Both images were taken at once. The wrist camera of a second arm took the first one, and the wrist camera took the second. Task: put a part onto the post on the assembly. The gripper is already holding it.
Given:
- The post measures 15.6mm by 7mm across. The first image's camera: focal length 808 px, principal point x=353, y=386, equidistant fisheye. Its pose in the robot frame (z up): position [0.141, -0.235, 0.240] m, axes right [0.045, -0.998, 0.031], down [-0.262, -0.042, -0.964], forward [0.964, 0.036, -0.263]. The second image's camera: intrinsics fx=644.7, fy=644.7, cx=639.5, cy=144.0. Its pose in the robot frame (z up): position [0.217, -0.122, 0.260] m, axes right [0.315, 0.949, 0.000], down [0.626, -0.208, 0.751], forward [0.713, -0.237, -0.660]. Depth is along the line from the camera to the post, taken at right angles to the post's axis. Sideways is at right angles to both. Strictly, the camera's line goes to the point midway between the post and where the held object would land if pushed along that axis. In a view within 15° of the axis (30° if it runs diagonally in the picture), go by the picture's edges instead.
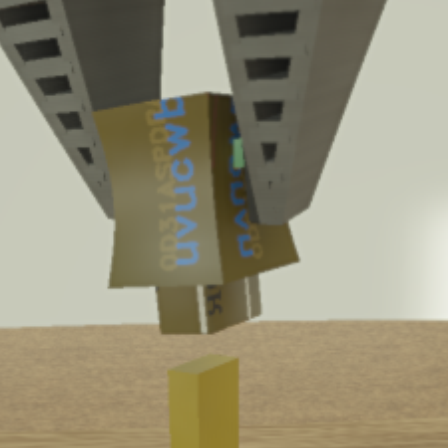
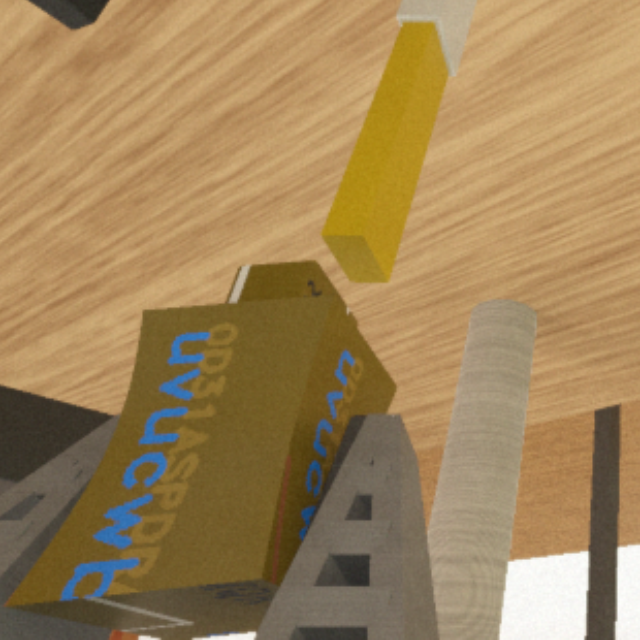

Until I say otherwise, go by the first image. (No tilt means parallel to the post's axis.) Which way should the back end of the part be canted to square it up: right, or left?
It should be canted right.

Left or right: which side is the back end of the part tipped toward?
Left

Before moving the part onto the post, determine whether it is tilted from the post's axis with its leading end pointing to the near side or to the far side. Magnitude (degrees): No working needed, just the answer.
2° to the near side

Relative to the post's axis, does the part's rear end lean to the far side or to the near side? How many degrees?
2° to the far side

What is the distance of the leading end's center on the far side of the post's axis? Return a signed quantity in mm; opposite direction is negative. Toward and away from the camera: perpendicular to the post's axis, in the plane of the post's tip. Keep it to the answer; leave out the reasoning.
-6

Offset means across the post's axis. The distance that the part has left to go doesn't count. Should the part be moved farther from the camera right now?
Yes

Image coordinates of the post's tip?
x=204, y=363

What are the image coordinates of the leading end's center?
x=213, y=324

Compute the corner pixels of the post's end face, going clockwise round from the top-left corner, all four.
x=167, y=369, x=209, y=353, x=238, y=357, x=197, y=374

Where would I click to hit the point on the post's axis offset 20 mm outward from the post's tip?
x=203, y=263

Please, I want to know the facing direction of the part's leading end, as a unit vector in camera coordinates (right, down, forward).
[0.06, 0.97, 0.25]

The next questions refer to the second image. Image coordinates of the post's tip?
x=356, y=260

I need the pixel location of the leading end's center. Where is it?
x=303, y=296

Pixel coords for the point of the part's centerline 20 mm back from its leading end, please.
x=265, y=424

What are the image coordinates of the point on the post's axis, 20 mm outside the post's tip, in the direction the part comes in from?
x=318, y=373

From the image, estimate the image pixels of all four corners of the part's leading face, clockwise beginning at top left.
x=236, y=264, x=317, y=258, x=360, y=322, x=291, y=328

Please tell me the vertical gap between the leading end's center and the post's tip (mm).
9

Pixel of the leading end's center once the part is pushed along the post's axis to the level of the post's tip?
x=321, y=247

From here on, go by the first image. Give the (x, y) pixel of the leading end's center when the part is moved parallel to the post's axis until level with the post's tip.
x=213, y=370

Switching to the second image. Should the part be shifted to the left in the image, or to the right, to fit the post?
It should be shifted to the right.
